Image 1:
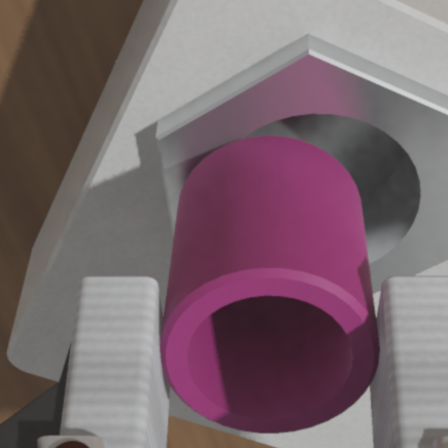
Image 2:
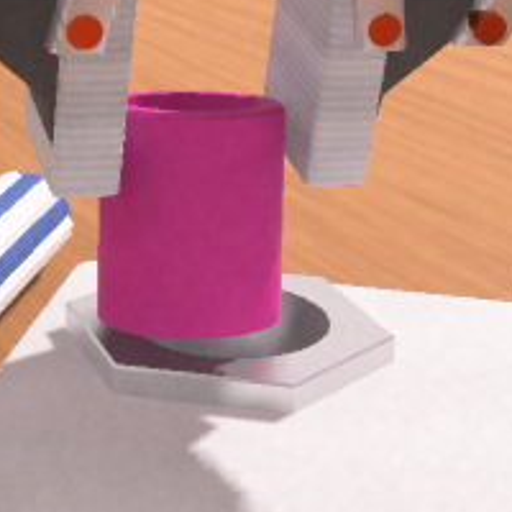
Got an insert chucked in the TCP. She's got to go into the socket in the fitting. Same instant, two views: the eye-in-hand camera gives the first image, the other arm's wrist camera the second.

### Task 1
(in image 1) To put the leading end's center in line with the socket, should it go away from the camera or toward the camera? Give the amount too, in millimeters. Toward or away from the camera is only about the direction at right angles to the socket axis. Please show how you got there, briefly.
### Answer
Image 1: leading end at (269, 216), socket at (315, 201)
Image 2: leading end at (189, 313), socket at (228, 317)
Let g be the gap along the axis, d the offset away from image 1's camera, and s the offset to the right in image 1
s ≈ -6.4 mm
In image 1 it looks 1.8 mm out along the axis: 0.64 g + 0.77 d + 0.03 s = 1.8
In image 2 it looks 0.2 mm out along the axis: 0.93 g - 0.35 d + 0.13 s = 0.2
Solving: g = 1.6 mm, d = 1.3 mm
=> Toward, 1.3 mm
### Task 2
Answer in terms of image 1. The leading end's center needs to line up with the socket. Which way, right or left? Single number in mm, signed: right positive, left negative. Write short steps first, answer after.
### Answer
Leading end at (269, 216), socket at (315, 201)
Gap along the axis ≈ 1.6 mm
Pushed straight in, it lands at (269, 209)
Its miss has a component of 46.1 px left
Scale that way ≈ 7.21 px/mm
Offset = 46.1 / 7.21 = 6.4 mm
=> +6.4
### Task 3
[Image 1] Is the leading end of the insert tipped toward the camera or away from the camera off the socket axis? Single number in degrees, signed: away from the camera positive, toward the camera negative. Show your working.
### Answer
Leading end at (269, 216)
20 mm back along its center line: (269, 307)
If it were straight, that would be at (269, 320)
The difference has a component of 13.0 px toward the camera
At about 5.65 px/mm, that's 13.0 / 5.65 = 2.3 mm
Its tail end leans asin(2.3 / 20) = 7° that way, so its leading end points away from the camera
=> +7
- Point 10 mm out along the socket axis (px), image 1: (317, 249)
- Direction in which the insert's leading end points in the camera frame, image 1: [0.00, -0.61, 0.79]
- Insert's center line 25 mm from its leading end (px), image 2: (192, 136)
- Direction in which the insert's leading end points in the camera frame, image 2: [-0.02, 0.99, 0.13]
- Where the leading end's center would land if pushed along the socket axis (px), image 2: (188, 324)
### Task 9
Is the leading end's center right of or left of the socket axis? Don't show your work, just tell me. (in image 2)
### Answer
Left
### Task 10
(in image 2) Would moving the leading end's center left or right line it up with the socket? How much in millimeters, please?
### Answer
Right, 5.6 mm
